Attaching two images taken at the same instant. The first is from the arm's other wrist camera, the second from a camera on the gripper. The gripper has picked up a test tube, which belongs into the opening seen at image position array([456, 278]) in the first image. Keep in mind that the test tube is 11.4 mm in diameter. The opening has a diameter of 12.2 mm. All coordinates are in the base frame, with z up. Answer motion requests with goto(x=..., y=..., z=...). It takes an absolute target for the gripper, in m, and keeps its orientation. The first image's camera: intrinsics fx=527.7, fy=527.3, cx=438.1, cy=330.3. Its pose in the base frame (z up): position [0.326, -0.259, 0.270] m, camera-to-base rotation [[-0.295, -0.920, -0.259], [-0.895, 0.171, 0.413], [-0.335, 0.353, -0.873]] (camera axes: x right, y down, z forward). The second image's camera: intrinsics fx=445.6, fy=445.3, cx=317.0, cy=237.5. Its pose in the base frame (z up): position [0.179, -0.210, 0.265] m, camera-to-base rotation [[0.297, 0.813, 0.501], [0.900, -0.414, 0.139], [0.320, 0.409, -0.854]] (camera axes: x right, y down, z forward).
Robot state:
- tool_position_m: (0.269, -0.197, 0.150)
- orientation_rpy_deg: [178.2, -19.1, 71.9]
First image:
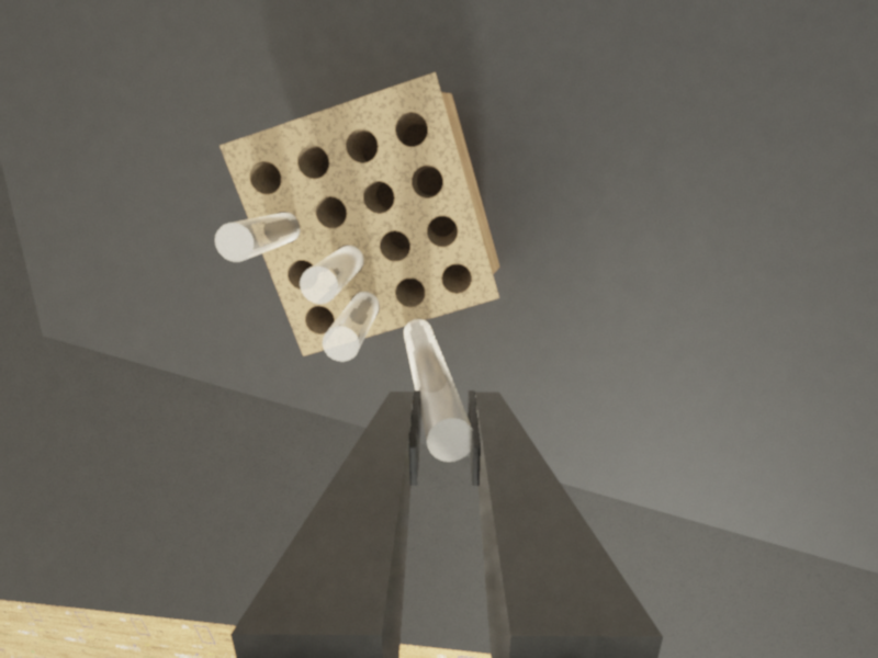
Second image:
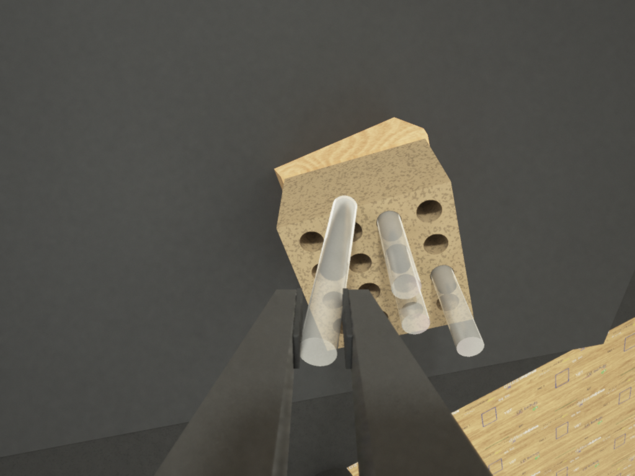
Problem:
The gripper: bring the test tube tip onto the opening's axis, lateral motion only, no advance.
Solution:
goto(x=0.285, y=-0.217, z=0.143)
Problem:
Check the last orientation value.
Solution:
[178.2, -19.1, 71.9]
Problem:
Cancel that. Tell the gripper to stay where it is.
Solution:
goto(x=0.269, y=-0.197, z=0.150)
